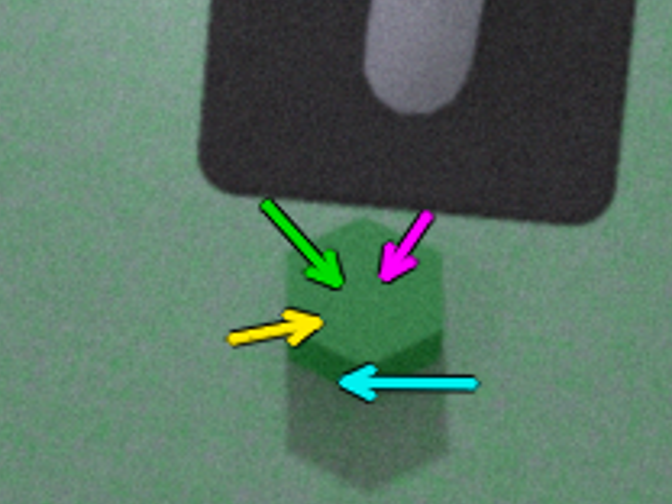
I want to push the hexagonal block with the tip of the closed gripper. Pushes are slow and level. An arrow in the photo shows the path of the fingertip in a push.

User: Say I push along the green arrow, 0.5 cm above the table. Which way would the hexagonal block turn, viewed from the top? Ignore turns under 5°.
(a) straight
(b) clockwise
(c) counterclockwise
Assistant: a
